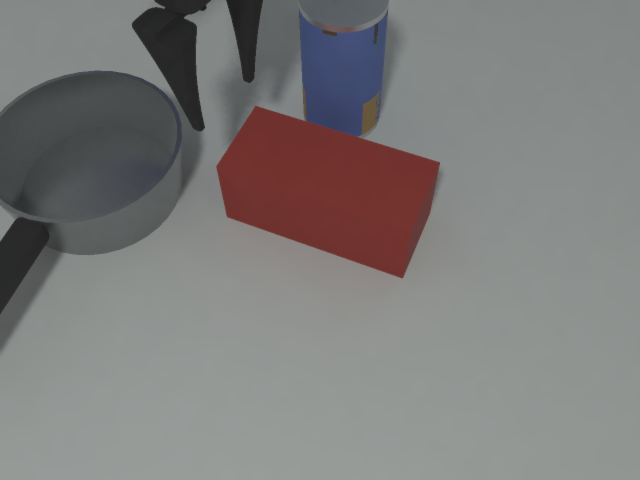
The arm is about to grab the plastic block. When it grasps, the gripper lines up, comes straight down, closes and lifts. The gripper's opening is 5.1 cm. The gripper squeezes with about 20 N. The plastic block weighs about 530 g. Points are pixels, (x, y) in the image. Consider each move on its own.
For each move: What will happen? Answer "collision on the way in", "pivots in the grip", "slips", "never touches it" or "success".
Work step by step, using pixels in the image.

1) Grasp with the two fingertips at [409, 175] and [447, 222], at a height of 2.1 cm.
Way in: clear.
The fingers overlap it by 4.2 cm from their tips.
They meet a corner or a slope.
That's too steep for friction to hold.
Answer: slips

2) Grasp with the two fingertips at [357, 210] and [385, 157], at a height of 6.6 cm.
Way in: clear.
Between the pads: nothing. They close 0.4 cm short of it.
Answer: never touches it
